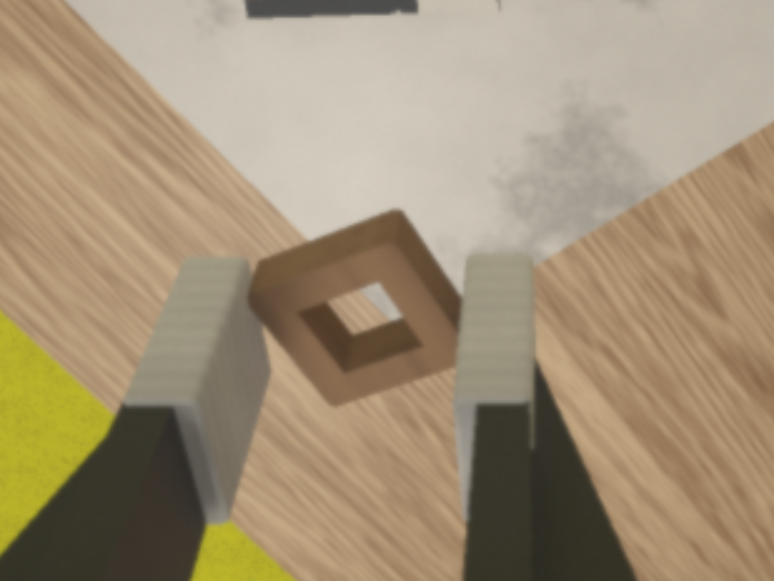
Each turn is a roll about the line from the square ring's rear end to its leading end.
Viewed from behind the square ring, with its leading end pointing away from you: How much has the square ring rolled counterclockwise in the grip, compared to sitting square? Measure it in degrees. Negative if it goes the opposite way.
24
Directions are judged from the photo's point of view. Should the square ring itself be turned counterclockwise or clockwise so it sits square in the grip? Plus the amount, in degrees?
clockwise, 24°
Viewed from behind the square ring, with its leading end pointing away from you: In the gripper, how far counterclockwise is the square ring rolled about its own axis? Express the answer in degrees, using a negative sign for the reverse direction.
24
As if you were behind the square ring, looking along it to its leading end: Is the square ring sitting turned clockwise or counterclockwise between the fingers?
counterclockwise
